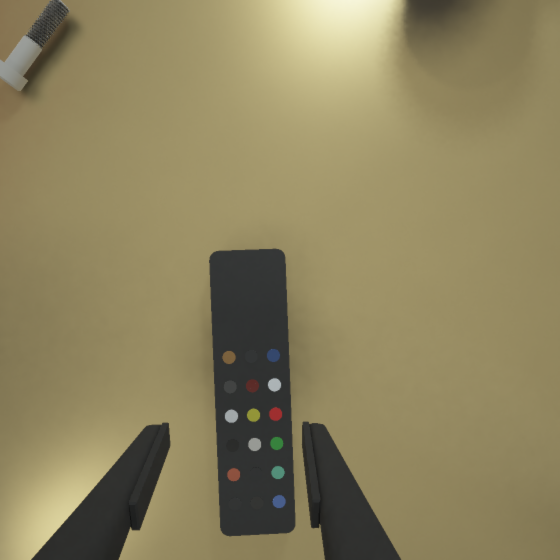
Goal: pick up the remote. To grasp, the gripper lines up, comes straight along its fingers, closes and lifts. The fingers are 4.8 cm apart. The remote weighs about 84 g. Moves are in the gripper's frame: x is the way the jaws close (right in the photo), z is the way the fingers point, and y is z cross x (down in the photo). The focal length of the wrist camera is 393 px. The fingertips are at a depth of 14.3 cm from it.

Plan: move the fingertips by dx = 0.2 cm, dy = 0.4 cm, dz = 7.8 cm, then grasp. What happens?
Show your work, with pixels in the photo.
Open fingertips: [208, 349] and [294, 349]
Their height above the table: 0.9 cm
Way in: clear.
The fingers overlap it by 0.9 cm from their tips.
Width at the pads: 4.1 cm
Once gripped, the pads press on it head-on.
Weight: about 84 g
Center of mass: [253, 388]
The pads can hold that.
Answer: It's held firmly, and lifts cleanly.
